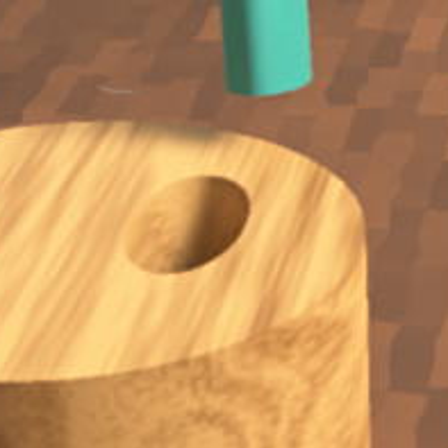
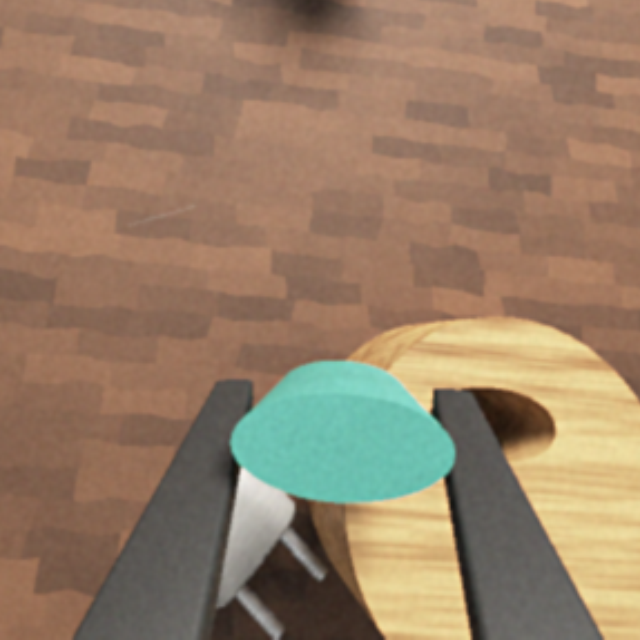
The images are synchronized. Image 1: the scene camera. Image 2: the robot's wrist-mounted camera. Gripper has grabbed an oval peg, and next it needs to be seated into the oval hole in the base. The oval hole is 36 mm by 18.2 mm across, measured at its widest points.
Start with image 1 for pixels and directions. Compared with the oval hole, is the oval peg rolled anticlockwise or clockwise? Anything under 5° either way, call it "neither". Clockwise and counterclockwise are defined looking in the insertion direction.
neither
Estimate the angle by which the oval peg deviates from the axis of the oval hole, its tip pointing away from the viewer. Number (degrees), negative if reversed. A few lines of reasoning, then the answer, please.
Tip at (269, 82)
10 mm back along its center line: (265, 21)
If it were straight, that would be at (266, 24)
The difference has a component of 4.8 px away from the viewer
At about 2.04 px/mm, that's 4.8 / 2.04 = 2.4 mm
Its rear end leans asin(2.4 / 10) = 14° that way, so its tip points toward the viewer
So: -14
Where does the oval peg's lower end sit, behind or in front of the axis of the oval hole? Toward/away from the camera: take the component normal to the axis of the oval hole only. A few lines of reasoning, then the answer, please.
Image 1: tip at (269, 82), oval hole at (187, 222)
Image 2: tip at (341, 390), oval hole at (492, 424)
Let g be the gap along the axis, d the offset away from image 1's camera, and s the offset to the right in image 1
s ≈ 14.3 mm
In image 1 it looks 22.4 mm out along the axis: 0.91 g + 0.41 d - 0.01 s = 22.4
In image 2 it looks -36.6 mm out along the axis: 0.42 g - 0.85 d - 0.31 s = -36.6
Solving: g = 6.3 mm, d = 41.0 mm
So: Behind
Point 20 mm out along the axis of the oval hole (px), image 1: (178, 97)
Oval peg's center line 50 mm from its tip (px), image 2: (341, 418)
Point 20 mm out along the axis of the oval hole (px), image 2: (529, 432)
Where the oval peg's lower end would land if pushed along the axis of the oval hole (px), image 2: (336, 388)
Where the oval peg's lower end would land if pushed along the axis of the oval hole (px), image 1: (270, 117)
